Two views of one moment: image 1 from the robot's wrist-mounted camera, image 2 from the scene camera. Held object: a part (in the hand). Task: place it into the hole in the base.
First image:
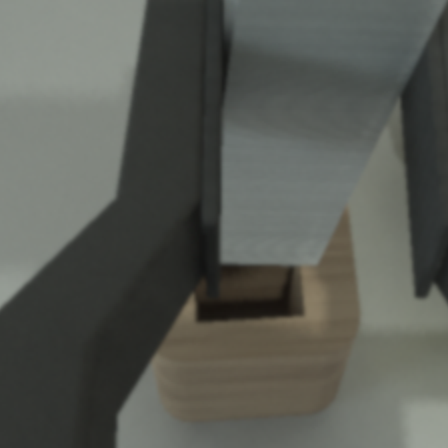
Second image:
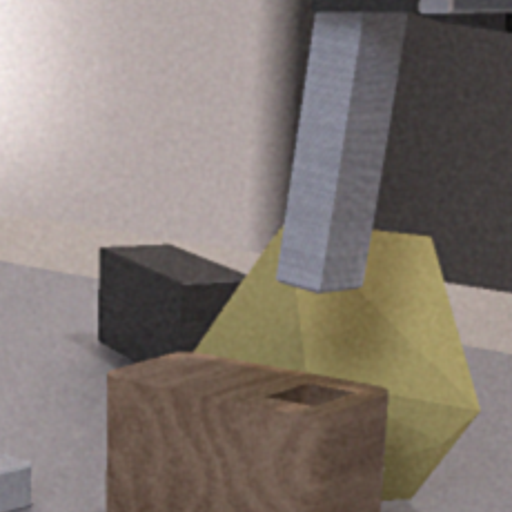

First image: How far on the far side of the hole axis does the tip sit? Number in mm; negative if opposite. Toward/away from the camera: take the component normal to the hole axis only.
+0.3
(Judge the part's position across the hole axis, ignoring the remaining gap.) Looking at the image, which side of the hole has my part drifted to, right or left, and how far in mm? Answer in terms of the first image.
Right, 1.3 mm
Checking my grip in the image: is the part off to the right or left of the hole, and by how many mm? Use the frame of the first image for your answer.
Right, 1.3 mm
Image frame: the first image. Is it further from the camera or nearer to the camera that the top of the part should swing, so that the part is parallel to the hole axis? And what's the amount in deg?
4.7 degrees further
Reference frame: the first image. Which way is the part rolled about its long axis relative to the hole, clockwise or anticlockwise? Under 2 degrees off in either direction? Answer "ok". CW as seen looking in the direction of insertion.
clockwise
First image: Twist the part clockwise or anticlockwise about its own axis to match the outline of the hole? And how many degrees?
4.0 degrees anticlockwise
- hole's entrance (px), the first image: (247, 281)
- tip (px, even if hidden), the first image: (259, 225)
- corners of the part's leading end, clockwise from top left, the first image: (209, 191), (308, 193), (309, 260), (208, 258)
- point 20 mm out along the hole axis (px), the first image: (249, 234)
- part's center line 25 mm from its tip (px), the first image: (275, 165)
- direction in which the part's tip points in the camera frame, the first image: [-0.07, 0.40, 0.91]
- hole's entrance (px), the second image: (310, 394)
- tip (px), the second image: (319, 286)
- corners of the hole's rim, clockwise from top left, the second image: (264, 396), (307, 383), (356, 392), (314, 406)
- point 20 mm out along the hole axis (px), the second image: (315, 300)
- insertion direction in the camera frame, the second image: [-0.03, 0.94, 0.35]
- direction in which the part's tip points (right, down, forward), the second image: [-0.13, 0.93, 0.35]
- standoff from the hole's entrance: 22.8 mm
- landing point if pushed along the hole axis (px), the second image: (313, 393)
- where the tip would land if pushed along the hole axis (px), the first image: (256, 279)
